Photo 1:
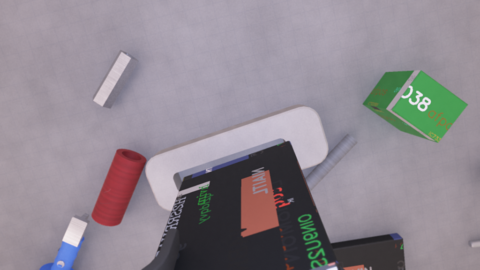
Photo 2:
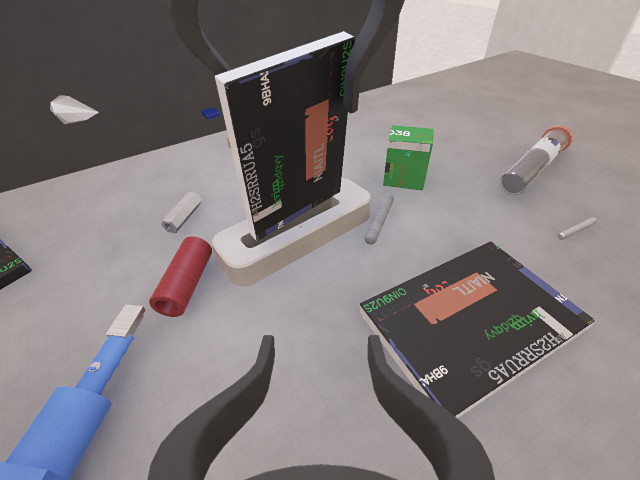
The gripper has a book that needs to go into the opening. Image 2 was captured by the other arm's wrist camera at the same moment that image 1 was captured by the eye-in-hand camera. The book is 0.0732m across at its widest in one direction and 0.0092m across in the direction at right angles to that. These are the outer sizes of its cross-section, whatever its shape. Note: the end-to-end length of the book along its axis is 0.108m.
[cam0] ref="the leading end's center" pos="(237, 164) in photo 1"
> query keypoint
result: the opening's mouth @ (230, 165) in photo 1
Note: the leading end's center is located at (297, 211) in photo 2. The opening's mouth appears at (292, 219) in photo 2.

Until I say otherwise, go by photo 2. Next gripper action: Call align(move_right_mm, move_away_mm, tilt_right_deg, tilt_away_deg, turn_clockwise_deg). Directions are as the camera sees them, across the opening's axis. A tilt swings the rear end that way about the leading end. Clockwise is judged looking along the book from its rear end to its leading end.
align(-4.1, -2.7, -2, 10, 2)

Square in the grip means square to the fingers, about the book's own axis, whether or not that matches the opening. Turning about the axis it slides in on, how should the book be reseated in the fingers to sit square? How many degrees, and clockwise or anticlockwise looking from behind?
21 degrees clockwise

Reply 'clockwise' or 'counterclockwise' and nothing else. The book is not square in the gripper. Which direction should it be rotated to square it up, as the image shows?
clockwise

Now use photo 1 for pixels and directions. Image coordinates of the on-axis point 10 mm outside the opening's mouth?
(230, 169)

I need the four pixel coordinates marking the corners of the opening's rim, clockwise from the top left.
(171, 174), (284, 136), (290, 156), (179, 193)

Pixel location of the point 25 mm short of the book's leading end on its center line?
(237, 183)

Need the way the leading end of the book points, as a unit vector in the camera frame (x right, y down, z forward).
[0.00, -0.35, 0.94]

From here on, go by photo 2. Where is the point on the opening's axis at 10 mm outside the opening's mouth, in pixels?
(291, 208)

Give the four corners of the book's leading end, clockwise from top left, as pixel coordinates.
(251, 233), (333, 186), (339, 191), (257, 240)

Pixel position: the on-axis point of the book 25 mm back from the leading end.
(296, 186)

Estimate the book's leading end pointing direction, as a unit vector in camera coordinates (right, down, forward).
[-0.02, 0.61, 0.80]

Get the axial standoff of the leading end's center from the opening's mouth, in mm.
4.4

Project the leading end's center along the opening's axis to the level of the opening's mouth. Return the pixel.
(298, 216)

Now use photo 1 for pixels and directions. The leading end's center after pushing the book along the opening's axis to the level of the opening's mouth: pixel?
(237, 163)

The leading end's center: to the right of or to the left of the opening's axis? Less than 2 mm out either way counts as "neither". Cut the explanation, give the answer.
Right

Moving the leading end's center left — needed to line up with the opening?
Yes
